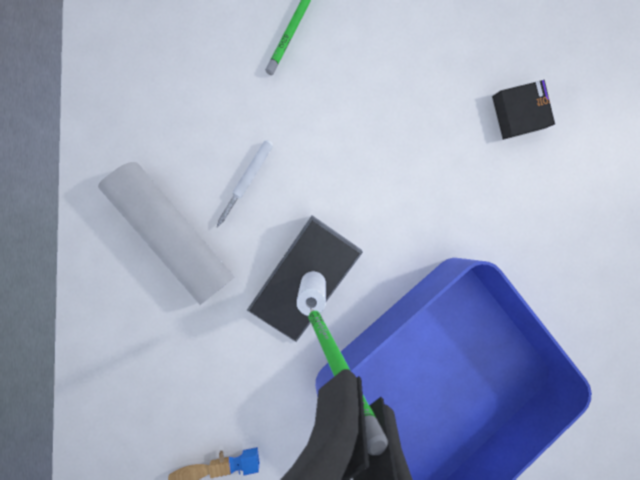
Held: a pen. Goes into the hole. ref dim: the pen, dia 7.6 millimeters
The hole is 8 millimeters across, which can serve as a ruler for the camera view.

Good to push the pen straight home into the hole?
No. Swing the pen's rear end 14.6° to the left, pivoting on its leading end. Then push it straight in.
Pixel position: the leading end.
x=310, y=308
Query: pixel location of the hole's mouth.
x=311, y=302
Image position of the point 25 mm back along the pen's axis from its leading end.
x=319, y=327
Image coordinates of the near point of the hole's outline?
x=311, y=297
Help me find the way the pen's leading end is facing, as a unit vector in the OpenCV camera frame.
[-0.23, -0.22, 0.95]
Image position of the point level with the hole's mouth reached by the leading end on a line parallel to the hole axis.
x=311, y=302
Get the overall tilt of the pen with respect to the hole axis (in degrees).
14.6
